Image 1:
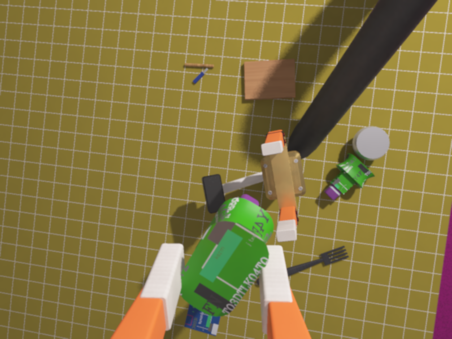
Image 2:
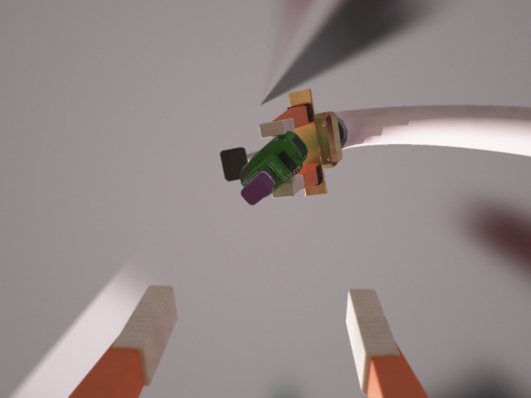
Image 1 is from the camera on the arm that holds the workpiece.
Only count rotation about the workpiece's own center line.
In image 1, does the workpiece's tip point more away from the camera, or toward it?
Away
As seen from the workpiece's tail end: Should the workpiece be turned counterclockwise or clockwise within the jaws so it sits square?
Counterclockwise
